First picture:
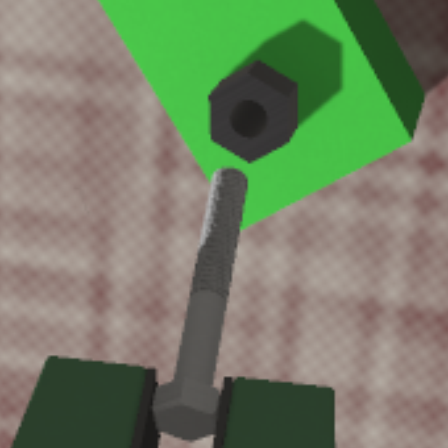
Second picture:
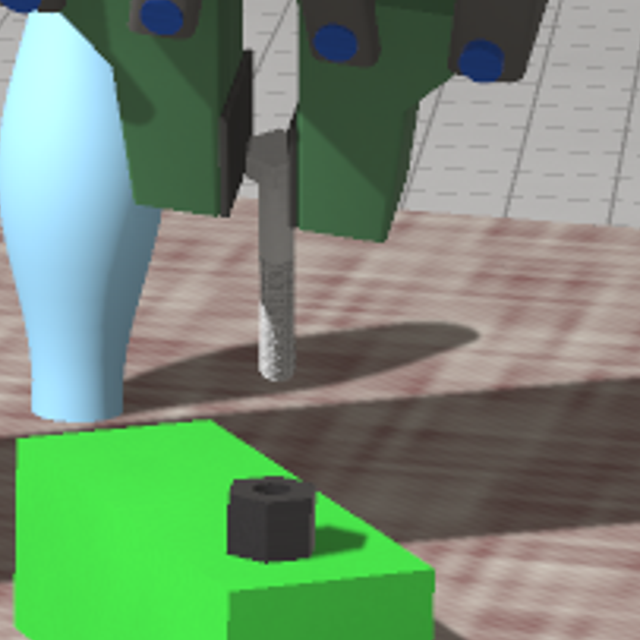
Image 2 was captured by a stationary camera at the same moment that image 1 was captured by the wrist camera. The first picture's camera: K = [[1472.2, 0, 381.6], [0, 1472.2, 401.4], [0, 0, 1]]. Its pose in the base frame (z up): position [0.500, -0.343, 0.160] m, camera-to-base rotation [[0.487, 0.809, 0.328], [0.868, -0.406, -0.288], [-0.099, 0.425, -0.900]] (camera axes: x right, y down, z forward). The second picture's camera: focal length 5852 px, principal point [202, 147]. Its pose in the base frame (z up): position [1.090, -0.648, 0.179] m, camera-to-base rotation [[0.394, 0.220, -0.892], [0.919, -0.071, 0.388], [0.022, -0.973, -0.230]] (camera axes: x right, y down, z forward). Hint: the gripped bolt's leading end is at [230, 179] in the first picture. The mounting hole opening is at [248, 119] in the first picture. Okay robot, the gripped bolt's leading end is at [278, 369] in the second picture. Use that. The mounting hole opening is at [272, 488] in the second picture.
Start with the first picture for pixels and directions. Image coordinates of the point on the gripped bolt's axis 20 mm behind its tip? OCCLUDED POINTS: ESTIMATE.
[204, 321]
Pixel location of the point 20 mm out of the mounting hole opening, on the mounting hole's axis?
[214, 167]
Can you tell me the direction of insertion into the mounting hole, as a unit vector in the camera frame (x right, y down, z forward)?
[0.10, -0.42, 0.90]
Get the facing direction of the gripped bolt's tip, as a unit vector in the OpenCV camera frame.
[0.07, -0.80, 0.59]
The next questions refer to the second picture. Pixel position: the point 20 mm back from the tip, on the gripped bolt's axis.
[276, 235]
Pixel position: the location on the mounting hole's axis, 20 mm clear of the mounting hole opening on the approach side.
[276, 314]
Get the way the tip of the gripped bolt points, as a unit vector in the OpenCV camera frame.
[0.01, 0.75, 0.66]
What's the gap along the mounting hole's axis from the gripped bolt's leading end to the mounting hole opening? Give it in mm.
14.5 mm
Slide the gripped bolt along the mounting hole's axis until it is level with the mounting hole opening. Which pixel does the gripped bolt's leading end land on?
[274, 496]
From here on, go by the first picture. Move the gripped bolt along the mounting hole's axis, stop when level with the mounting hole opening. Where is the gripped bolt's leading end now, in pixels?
[254, 143]
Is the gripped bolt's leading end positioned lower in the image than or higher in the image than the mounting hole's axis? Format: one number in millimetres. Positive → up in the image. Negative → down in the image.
-2.9
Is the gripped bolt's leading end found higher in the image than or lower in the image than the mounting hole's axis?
Lower
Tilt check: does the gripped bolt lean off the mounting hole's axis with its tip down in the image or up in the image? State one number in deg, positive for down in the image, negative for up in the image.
-28
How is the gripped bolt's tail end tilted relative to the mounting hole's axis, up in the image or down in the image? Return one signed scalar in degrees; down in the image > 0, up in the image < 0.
28
